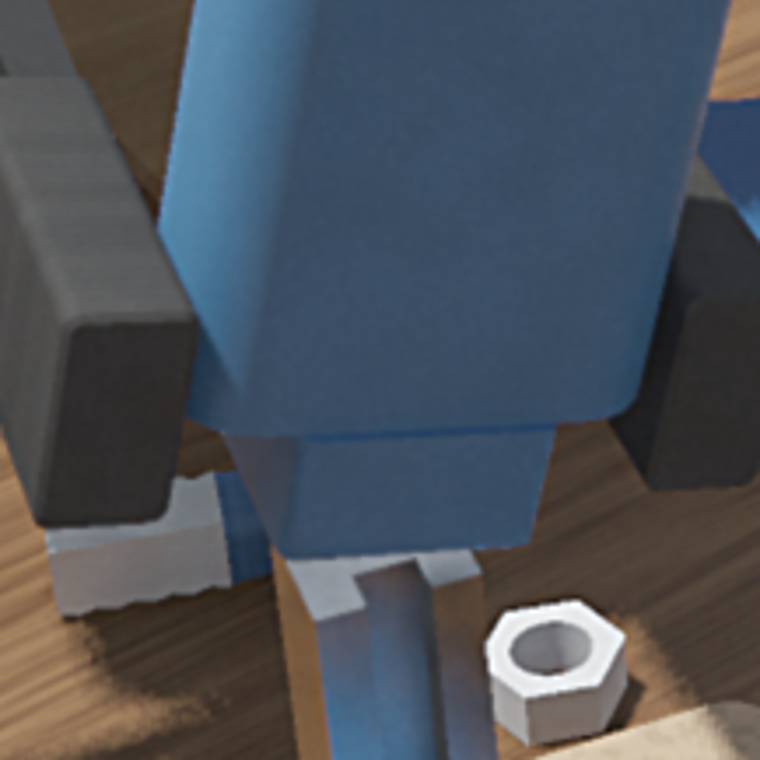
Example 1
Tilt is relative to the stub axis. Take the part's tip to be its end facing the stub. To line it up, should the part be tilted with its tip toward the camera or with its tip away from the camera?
Tilt it 2° with its tip away from the camera.
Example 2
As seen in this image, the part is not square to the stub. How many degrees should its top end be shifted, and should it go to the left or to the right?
15 degrees, to the left
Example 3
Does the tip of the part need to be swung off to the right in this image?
Yes.
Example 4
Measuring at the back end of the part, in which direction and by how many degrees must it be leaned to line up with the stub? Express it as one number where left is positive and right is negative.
+15°
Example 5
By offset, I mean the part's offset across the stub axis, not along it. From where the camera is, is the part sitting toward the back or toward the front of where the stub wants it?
front
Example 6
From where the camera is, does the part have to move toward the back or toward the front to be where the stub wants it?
back
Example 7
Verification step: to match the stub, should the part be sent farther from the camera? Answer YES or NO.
YES
